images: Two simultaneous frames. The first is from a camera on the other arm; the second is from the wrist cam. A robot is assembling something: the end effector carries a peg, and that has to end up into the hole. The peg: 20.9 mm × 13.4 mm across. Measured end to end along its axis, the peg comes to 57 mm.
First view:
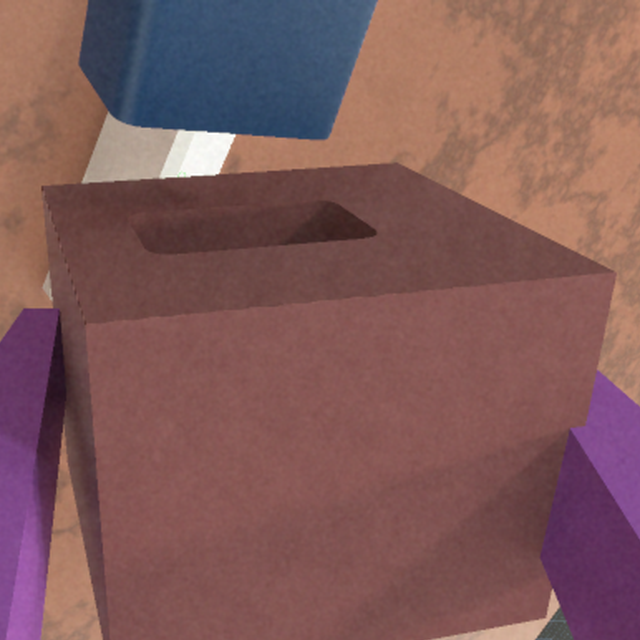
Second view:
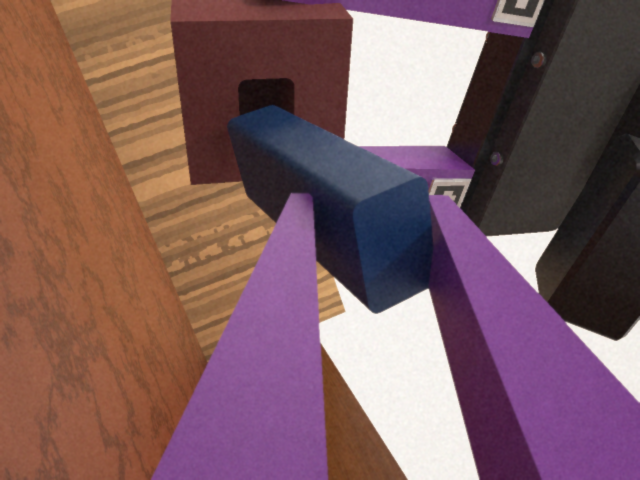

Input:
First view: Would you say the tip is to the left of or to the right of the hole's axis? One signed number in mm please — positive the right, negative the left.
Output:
-4.0
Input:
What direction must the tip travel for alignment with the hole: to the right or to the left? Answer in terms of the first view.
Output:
right
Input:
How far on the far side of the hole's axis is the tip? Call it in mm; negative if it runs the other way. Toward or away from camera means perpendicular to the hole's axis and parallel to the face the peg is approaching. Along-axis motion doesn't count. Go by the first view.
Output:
1.6
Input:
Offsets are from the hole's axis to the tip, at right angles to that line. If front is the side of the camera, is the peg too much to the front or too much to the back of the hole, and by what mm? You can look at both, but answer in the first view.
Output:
Too much to the back, 1.6 mm.
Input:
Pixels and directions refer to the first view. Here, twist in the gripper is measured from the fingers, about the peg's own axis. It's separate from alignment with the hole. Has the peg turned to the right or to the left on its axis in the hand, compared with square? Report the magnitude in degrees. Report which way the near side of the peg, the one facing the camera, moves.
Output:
right, 13.9 deg
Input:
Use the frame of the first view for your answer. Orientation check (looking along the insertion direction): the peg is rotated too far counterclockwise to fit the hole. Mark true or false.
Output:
True
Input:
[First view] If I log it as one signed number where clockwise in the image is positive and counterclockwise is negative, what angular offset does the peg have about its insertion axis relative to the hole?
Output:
-10.2°
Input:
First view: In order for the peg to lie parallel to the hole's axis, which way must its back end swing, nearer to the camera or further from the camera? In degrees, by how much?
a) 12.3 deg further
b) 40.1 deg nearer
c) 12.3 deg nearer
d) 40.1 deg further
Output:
a
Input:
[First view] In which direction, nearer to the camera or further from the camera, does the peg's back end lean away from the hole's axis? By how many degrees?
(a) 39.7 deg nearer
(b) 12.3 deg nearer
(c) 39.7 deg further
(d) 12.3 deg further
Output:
b
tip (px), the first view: [205, 99]
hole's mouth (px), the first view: [249, 224]
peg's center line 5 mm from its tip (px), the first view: [219, 43]
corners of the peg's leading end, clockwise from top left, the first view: [72, 56], [275, 78], [337, 141], [117, 125]
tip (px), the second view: [262, 153]
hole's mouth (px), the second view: [267, 119]
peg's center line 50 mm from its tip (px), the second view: [373, 231]
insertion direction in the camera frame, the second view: [-0.20, -0.60, 0.77]
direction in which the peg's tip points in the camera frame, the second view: [-0.45, -0.39, 0.80]
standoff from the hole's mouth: 11.1 mm
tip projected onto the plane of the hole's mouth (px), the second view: [257, 132]
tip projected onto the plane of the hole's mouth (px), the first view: [206, 220]
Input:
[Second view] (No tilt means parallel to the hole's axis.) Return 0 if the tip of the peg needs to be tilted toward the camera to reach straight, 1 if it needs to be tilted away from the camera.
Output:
0
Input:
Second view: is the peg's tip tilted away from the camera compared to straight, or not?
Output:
yes
